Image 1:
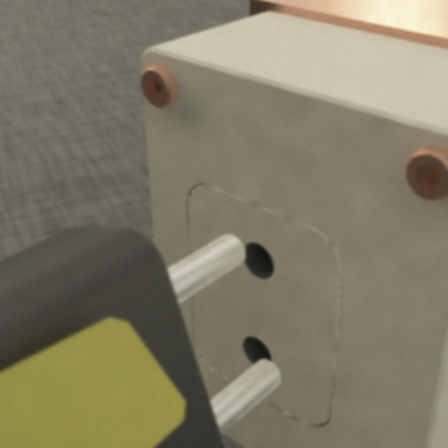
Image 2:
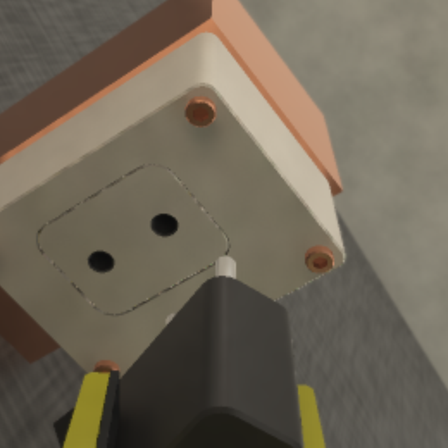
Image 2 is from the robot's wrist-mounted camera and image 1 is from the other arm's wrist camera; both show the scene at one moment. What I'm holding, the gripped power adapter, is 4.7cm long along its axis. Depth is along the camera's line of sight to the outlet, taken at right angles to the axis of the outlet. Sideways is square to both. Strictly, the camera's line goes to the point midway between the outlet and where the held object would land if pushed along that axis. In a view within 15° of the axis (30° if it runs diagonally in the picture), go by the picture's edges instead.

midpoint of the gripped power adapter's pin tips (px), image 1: (253, 311)

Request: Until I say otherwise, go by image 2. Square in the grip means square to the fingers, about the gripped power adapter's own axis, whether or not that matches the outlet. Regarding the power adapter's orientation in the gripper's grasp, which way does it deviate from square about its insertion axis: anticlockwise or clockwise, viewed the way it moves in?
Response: Clockwise
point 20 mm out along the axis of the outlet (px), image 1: (171, 370)
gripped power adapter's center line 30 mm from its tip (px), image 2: (194, 409)
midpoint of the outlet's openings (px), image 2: (132, 243)
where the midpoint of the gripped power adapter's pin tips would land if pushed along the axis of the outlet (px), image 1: (313, 268)
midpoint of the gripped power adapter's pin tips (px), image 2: (200, 291)
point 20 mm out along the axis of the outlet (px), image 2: (120, 305)
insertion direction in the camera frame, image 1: [0.65, -0.39, 0.66]
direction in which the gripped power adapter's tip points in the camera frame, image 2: [0.05, -0.38, 0.93]
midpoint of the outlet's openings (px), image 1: (257, 308)
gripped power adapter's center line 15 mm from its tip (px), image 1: (175, 367)
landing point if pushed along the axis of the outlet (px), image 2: (202, 249)

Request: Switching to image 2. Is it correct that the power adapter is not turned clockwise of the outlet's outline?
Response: Yes

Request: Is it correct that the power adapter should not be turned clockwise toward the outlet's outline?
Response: No

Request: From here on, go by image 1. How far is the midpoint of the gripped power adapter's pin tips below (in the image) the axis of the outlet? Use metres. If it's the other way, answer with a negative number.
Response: -0.0001
